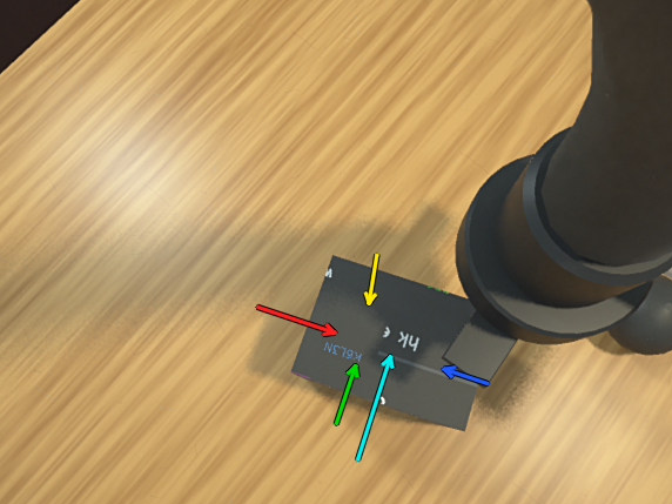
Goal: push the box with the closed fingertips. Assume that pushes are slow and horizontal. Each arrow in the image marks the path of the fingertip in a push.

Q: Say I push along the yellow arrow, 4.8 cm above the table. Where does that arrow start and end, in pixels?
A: From (376, 254) to (369, 303)

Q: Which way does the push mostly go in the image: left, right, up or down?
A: down

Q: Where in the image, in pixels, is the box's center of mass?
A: (392, 347)

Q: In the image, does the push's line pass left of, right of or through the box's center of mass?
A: Left of it

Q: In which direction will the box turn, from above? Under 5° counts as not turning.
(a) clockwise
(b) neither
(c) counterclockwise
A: c
